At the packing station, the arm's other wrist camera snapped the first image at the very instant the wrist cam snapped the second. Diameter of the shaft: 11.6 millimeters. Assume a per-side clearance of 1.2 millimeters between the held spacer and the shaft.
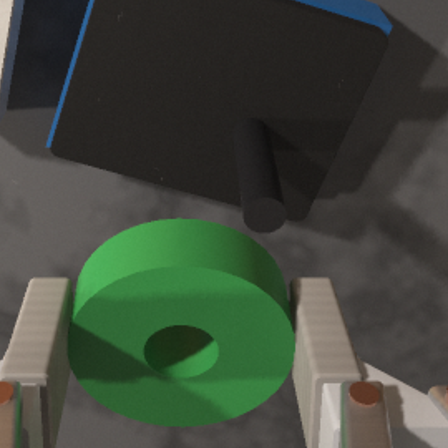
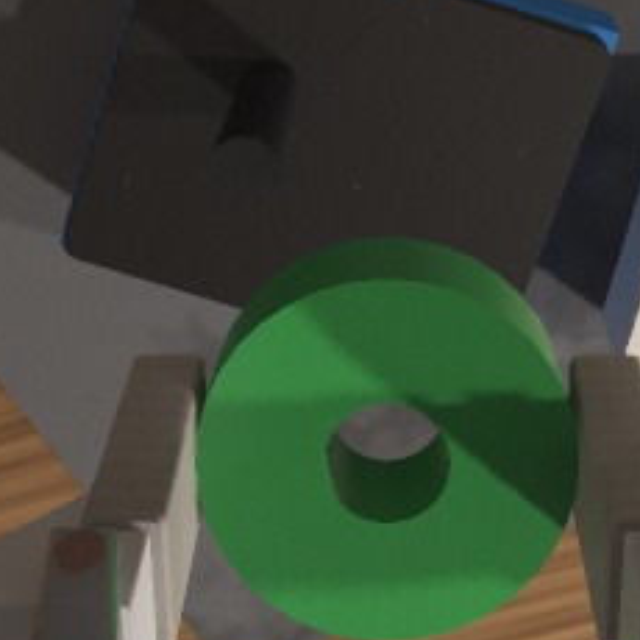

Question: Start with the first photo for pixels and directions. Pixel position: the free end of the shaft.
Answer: (264, 215)
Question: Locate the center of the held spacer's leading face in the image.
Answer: (181, 299)
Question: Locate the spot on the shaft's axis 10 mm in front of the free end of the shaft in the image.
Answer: (269, 240)
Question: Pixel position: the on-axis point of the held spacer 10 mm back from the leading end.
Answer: (181, 341)
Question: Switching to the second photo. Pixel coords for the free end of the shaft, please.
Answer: (243, 172)
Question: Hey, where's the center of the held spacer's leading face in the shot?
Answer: (387, 405)
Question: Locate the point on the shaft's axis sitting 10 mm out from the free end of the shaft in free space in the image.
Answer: (235, 198)
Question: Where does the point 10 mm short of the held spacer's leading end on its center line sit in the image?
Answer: (387, 451)
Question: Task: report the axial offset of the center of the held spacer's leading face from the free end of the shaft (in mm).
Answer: 43 mm
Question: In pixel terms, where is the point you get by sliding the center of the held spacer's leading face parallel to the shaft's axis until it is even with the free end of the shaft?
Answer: (387, 247)
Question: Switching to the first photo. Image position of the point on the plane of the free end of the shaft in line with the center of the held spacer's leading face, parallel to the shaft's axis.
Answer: (180, 176)
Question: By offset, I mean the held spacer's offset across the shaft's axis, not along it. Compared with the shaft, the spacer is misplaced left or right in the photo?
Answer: Left
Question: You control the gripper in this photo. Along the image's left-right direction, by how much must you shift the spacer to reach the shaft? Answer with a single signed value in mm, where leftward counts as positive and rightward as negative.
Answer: -21 mm
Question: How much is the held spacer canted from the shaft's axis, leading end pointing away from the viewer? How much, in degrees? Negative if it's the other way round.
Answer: -3
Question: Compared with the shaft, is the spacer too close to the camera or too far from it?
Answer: Too close
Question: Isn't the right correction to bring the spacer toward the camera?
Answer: No
